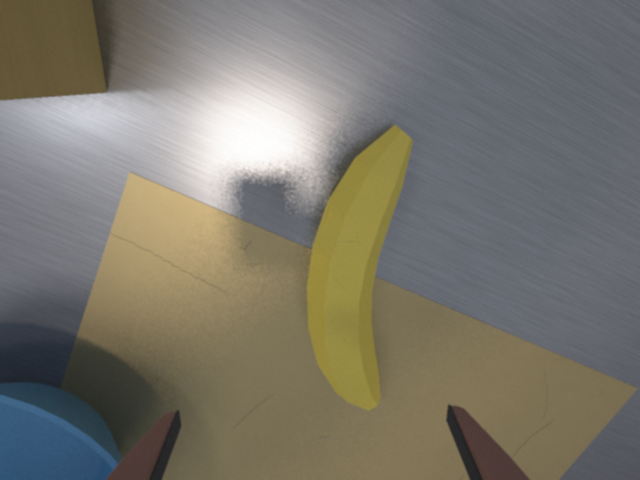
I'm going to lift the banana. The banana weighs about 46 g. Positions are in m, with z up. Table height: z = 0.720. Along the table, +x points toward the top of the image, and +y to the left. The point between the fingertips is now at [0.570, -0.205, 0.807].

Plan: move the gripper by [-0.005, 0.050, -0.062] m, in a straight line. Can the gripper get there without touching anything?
Yes

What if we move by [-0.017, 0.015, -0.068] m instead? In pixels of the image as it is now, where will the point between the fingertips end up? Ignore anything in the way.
[276, 328]

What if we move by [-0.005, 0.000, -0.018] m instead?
[313, 385]

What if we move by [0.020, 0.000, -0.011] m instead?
[313, 323]

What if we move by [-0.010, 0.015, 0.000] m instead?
[256, 447]
